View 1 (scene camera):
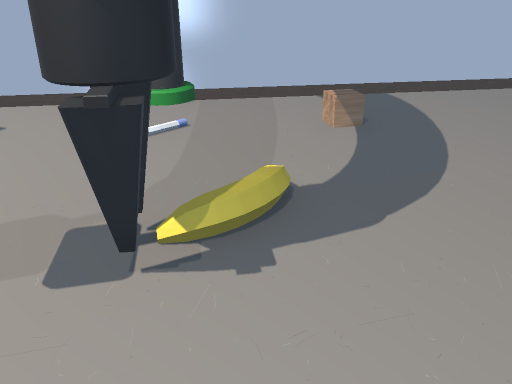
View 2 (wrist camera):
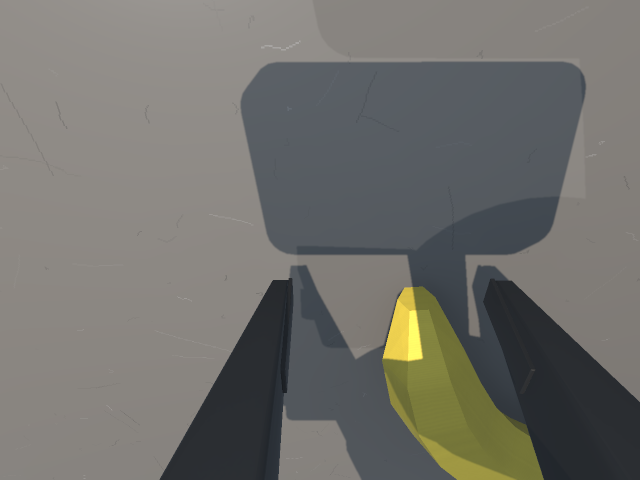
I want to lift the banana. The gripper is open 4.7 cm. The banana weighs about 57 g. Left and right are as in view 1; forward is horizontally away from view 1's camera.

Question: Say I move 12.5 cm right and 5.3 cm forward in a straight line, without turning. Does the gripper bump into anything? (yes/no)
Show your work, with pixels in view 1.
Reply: Path of the gripper's tip: [132, 230] to [324, 193]
Height above the table: 1.5 cm to 1.5 cm
After 4.9 cm, a finger hits the banana at [212, 199].
Answer: yes
